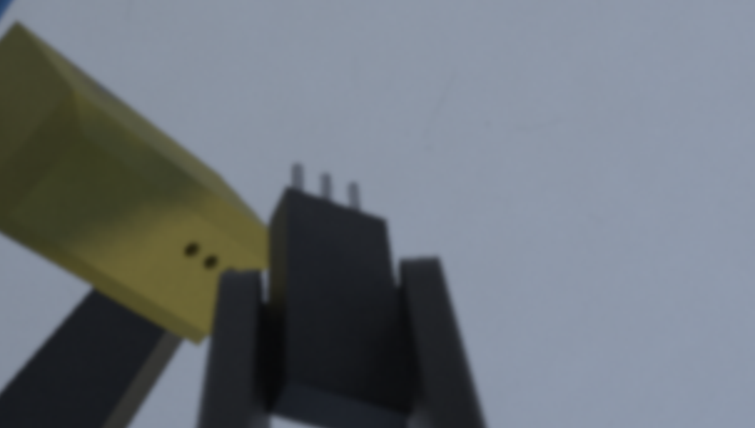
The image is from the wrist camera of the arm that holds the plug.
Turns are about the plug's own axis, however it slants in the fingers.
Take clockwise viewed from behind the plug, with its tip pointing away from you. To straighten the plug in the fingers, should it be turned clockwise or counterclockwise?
counterclockwise
